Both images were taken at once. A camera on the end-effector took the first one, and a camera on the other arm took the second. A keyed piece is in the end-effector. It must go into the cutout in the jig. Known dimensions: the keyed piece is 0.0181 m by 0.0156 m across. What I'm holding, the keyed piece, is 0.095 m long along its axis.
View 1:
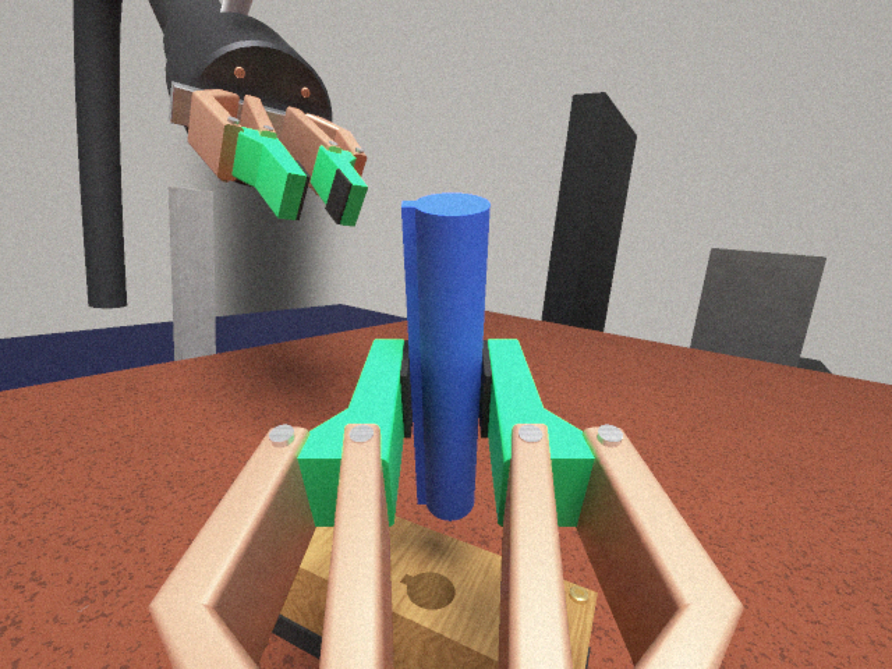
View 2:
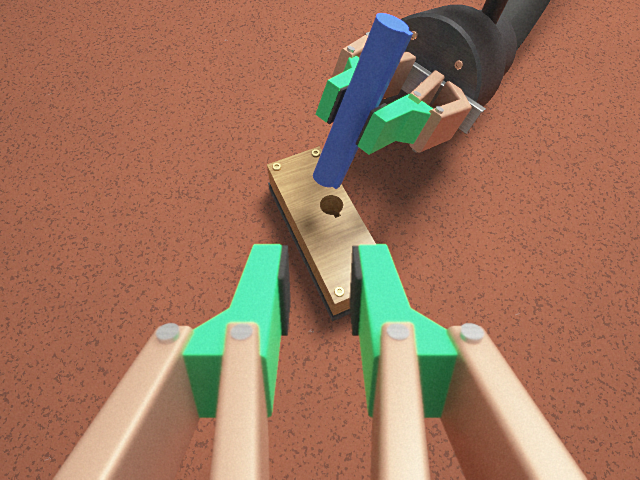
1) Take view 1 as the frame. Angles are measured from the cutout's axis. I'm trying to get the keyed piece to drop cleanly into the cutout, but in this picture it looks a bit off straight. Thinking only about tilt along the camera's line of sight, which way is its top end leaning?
Toward the camera
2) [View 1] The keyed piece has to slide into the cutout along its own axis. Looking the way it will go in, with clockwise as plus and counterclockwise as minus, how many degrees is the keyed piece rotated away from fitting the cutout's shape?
-26°
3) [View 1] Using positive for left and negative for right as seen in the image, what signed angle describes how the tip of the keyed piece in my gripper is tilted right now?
-4°
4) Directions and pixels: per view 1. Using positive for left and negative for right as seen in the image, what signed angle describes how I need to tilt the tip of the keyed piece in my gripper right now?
4°
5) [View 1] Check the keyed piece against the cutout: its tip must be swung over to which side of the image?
Left
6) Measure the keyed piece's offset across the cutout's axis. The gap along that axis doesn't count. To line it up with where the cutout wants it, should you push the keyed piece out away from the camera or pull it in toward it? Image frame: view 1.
Pull in
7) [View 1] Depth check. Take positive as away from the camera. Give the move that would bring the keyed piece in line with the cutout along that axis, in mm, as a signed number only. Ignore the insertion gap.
-4.0
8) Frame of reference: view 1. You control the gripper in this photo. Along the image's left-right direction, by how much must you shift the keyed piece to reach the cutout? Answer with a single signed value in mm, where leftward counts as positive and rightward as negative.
+3.1 mm
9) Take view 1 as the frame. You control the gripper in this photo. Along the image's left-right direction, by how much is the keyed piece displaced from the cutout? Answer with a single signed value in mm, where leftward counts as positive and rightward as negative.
-3.1 mm
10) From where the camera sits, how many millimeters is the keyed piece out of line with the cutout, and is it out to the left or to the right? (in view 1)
3.1 mm, to the right
